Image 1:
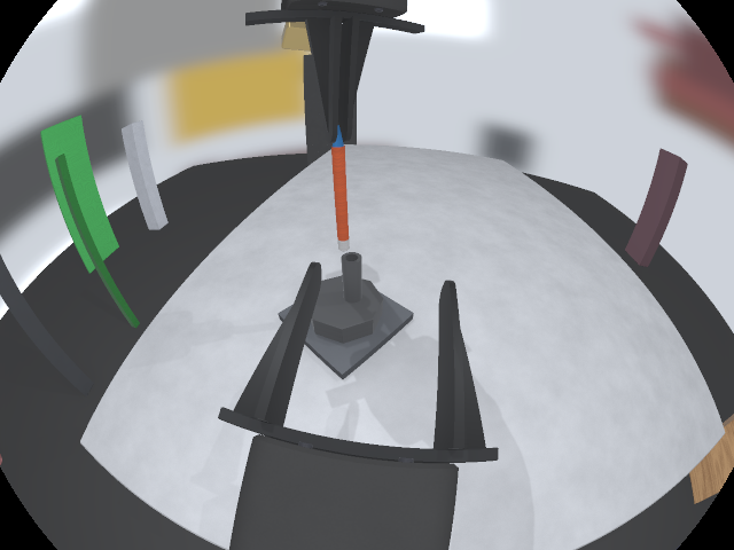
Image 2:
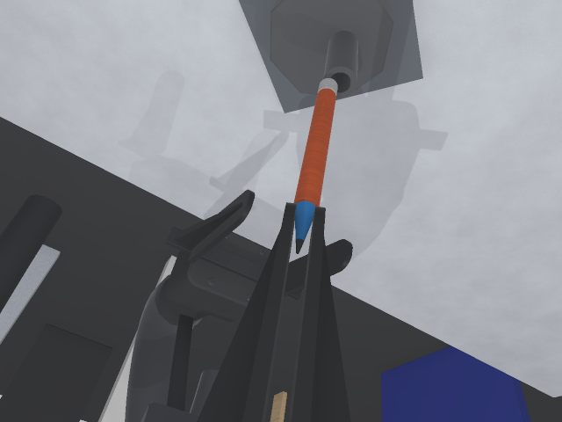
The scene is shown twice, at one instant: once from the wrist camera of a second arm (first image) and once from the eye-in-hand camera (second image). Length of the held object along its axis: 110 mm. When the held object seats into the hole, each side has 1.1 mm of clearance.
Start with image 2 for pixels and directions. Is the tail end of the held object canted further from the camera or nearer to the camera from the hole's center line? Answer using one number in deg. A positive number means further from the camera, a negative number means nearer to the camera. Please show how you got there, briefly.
If it were straight, the held object would be seen about 28° from end-on
It's seen about 30° from end-on
Its tail end leans 30 - 28 = 2° further from the camera, so its leading end points nearer to the camera
=> 2

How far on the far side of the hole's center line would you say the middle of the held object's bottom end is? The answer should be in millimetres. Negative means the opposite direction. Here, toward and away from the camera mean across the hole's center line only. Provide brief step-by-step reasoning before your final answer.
Image 2: leading end at [328, 85], hole at [339, 82]
Image 1: leading end at [344, 248], hole at [351, 257]
Let g be the gap along the axis, d the offset away from image 2's camera, and s the offset to the right in image 2
s ≈ -5.8 mm
In image 2 it looks 1.8 mm out along the axis: 0.47 g + 0.88 d + 0.02 s = 1.8
In image 1 it looks 7.9 mm out along the axis: 0.83 g - 0.52 d + 0.21 s = 7.9
Solving: g = 9.3 mm, d = -2.8 mm
=> -2.8

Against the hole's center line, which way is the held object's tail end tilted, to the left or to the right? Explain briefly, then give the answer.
Leading end at [328, 85]
50 mm back along its center line: [317, 144]
If it were straight, that would be at [321, 142]
The difference has a component of 3.5 px to the left
At about 2.29 px/mm, that's 3.5 / 2.29 = 1.5 mm
Its tail end leans asin(1.5 / 50) = 2° that way, so its leading end points to the right
=> left
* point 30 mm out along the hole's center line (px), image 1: [350, 227]
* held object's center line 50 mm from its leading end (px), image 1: [340, 195]
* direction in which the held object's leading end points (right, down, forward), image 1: [0.01, 0.77, 0.64]
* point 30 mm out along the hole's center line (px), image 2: [337, 112]
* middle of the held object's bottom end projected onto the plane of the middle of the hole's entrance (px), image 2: [329, 77]
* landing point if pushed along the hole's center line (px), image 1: [344, 257]

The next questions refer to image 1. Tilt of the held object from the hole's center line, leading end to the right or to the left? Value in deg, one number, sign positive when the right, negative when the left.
1

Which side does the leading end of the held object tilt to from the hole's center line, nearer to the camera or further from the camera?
further

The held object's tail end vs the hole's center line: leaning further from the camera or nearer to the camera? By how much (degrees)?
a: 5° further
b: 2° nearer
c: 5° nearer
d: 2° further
b
